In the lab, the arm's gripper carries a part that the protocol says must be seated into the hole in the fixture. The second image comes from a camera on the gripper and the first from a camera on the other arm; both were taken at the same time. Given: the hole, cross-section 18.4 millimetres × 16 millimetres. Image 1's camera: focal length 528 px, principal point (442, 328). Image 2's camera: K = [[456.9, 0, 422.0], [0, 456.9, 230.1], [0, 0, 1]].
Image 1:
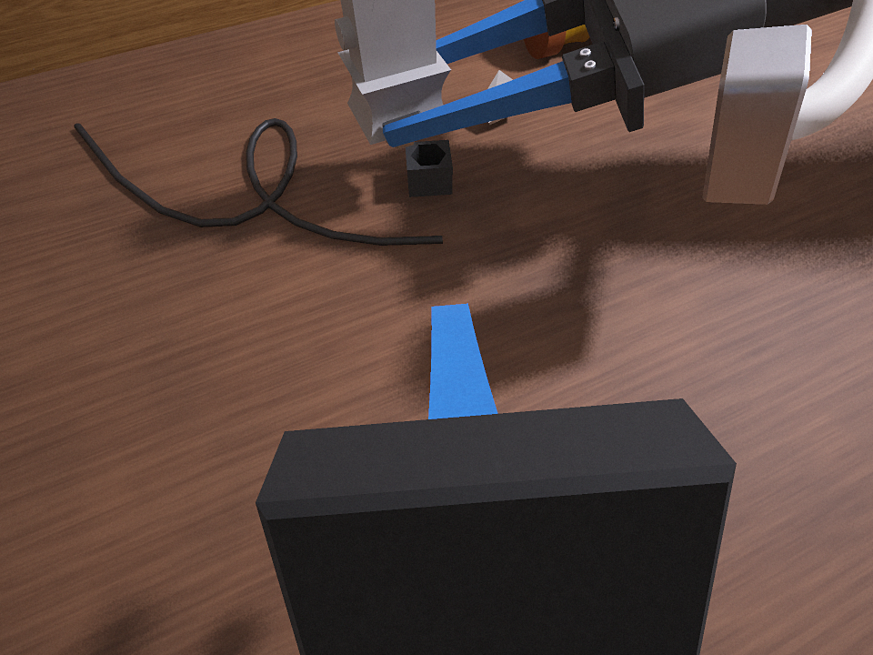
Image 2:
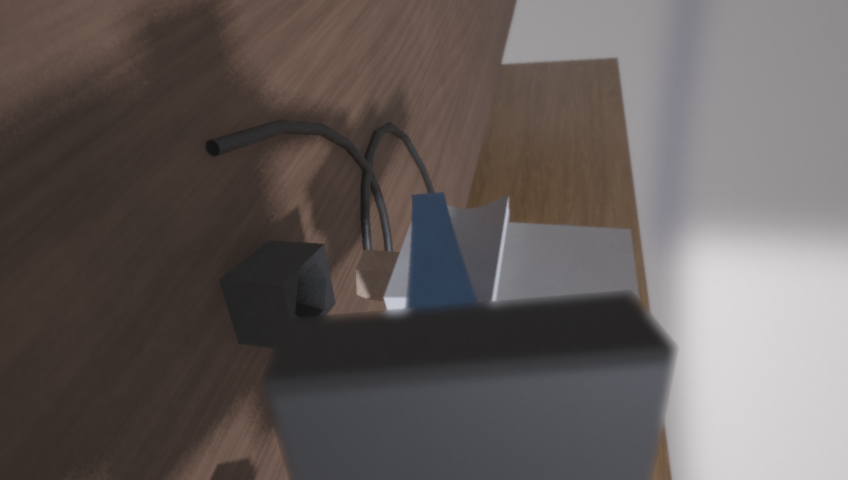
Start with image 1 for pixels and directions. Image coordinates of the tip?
(401, 139)

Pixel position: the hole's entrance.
(428, 154)

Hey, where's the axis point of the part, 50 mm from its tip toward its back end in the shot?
(391, 39)

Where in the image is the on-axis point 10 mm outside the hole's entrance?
(427, 138)

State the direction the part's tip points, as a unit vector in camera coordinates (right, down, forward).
[0.02, 0.53, 0.85]

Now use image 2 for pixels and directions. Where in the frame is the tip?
(364, 274)

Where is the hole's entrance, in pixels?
(311, 295)

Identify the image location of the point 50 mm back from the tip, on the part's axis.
(536, 290)

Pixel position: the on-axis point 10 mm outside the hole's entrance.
(344, 298)

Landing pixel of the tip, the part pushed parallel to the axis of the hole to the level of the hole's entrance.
(332, 272)

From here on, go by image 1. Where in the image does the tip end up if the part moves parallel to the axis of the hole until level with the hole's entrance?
(402, 156)

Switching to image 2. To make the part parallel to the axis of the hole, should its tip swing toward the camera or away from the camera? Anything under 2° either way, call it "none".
none

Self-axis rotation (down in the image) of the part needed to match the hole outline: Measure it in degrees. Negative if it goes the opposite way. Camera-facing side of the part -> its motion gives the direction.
-19

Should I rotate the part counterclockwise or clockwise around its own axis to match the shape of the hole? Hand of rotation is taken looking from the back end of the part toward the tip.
Clockwise

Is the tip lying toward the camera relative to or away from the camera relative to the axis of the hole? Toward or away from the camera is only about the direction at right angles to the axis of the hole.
Away

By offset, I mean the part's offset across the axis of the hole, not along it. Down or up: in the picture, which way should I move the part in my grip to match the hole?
down

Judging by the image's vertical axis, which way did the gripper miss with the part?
Up

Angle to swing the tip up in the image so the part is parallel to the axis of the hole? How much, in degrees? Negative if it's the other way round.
-1

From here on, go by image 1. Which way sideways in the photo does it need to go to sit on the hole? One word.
right
